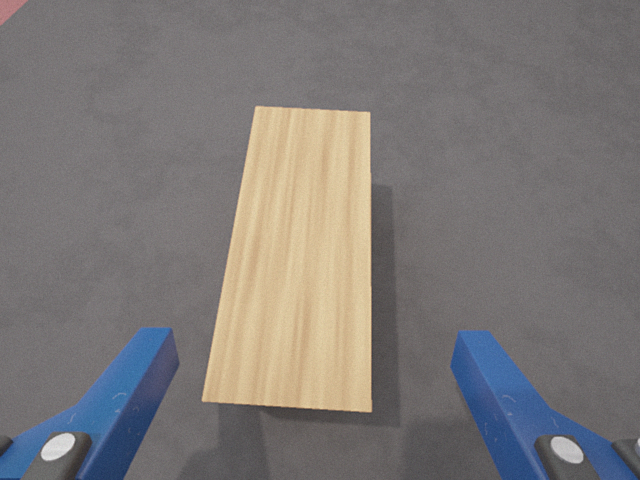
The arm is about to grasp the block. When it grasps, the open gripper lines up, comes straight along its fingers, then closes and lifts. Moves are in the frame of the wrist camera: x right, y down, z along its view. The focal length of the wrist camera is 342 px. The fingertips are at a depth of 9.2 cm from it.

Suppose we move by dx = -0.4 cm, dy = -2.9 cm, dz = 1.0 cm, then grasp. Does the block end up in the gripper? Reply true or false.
true
